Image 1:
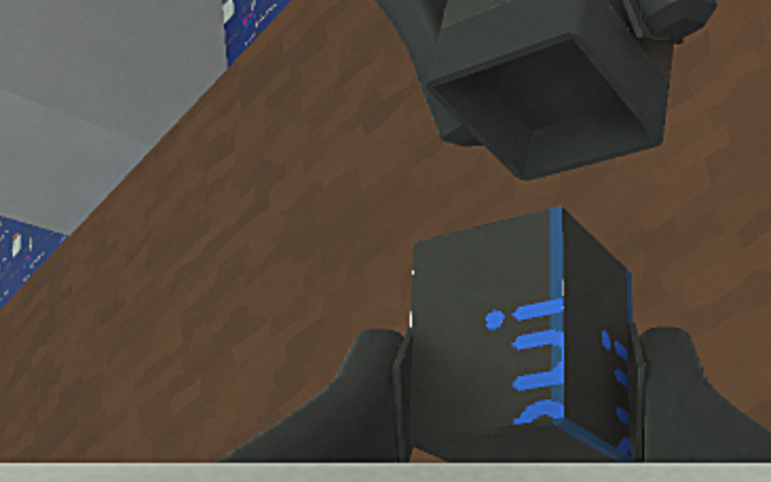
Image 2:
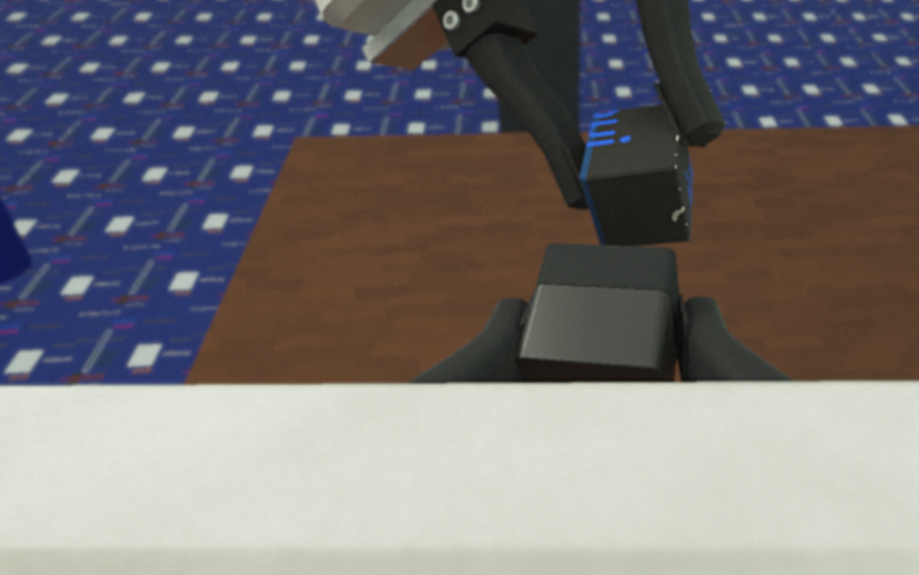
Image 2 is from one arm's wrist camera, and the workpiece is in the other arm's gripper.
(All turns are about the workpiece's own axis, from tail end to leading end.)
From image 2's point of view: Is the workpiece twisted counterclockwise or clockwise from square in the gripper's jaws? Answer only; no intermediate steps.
clockwise
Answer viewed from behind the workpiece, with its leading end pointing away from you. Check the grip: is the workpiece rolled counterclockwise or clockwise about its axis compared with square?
counterclockwise
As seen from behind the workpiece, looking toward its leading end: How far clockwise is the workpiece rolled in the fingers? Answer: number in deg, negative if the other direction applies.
-26.4
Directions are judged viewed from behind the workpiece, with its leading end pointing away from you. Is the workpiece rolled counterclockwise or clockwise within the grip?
counterclockwise
